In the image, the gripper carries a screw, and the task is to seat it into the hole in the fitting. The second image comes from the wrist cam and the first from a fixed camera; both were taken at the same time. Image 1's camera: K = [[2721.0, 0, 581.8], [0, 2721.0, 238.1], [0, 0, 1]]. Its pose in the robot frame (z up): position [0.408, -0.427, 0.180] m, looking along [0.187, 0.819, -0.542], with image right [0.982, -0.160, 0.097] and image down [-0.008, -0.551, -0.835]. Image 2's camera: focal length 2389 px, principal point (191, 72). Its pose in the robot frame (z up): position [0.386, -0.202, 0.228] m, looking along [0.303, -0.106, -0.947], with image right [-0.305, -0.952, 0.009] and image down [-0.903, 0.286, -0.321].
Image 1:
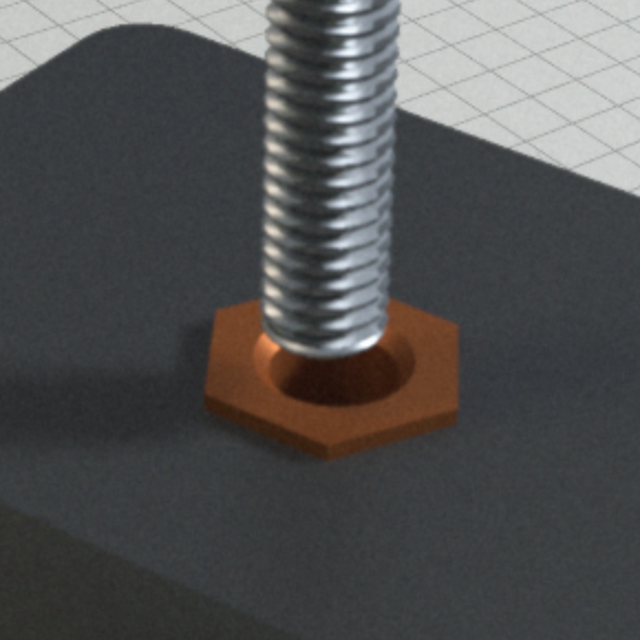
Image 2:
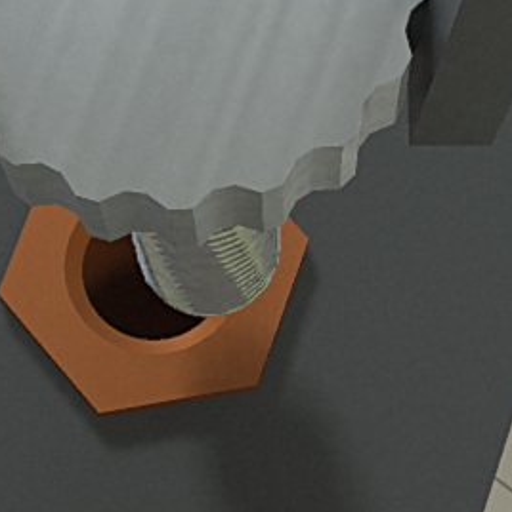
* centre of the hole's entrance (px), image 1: (334, 358)
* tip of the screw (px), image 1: (323, 327)
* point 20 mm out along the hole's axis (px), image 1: (345, 182)
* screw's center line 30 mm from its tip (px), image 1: (332, 37)
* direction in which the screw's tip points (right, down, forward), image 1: [-0.07, 0.86, 0.50]
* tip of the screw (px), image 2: (209, 250)
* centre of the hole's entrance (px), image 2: (153, 265)
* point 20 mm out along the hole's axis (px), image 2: (152, 204)
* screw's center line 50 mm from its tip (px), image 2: (185, 78)
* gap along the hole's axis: 6.8 mm
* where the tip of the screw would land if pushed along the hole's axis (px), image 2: (208, 269)
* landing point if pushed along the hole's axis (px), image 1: (320, 385)
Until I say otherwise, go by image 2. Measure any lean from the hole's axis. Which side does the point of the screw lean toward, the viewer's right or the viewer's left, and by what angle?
The viewer's right, 3°
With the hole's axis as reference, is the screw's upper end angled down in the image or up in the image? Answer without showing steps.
down
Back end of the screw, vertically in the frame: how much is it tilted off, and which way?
2°, down
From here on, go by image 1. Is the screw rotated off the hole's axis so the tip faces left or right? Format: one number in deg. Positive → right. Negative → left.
1
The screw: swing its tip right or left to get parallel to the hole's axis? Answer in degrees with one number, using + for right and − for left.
-1
